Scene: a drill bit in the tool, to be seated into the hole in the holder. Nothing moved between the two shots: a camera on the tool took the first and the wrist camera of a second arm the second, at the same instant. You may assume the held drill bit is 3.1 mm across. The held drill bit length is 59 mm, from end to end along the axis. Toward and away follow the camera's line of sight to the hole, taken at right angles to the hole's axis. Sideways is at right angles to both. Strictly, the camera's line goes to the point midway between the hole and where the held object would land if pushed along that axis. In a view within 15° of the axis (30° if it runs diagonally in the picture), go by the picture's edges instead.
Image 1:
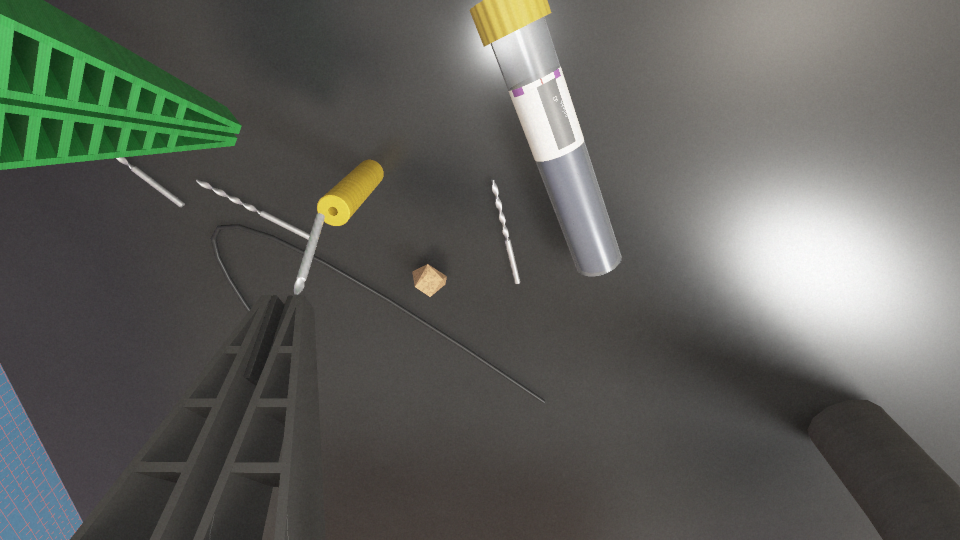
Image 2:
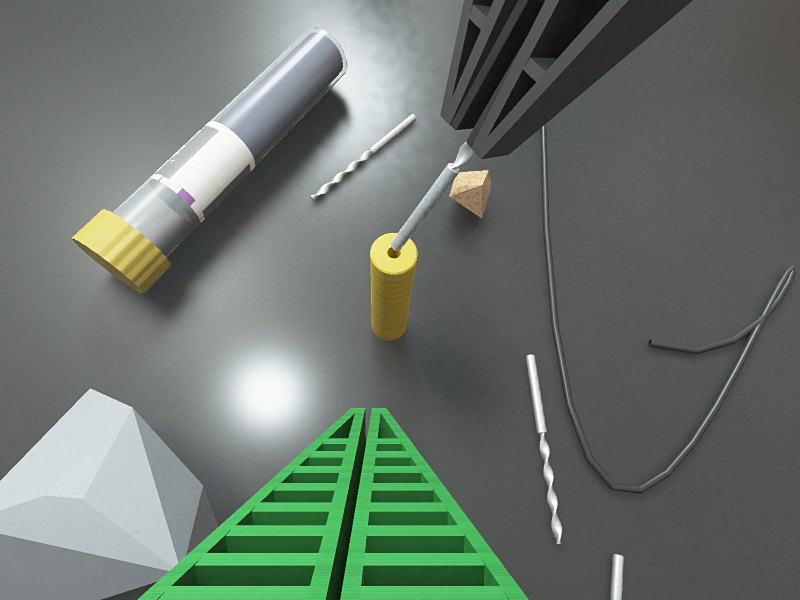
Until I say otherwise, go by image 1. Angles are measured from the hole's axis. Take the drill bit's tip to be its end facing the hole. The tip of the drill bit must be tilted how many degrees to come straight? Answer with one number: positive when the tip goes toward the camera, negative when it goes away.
-23°
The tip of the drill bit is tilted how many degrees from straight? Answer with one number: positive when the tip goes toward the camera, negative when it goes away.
+23°
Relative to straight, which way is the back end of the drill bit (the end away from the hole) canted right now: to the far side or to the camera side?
Far side
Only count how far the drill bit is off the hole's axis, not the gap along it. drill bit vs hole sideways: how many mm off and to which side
2.0 mm, left
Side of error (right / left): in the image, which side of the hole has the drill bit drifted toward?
Left
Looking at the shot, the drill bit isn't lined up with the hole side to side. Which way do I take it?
Right
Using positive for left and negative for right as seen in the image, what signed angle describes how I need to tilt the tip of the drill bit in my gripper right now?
-22°
